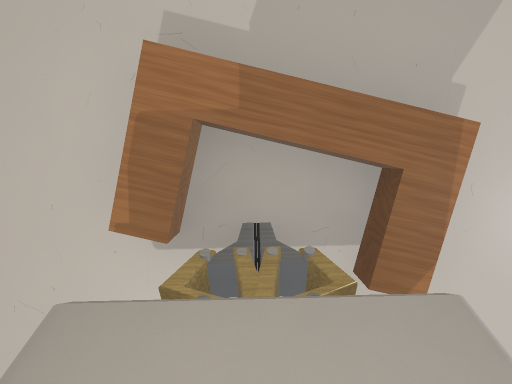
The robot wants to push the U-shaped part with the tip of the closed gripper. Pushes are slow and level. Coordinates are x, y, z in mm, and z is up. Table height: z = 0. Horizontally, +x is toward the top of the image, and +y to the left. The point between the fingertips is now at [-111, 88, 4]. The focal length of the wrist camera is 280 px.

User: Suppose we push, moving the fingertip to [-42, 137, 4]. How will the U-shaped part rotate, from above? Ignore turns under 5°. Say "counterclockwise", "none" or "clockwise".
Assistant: clockwise
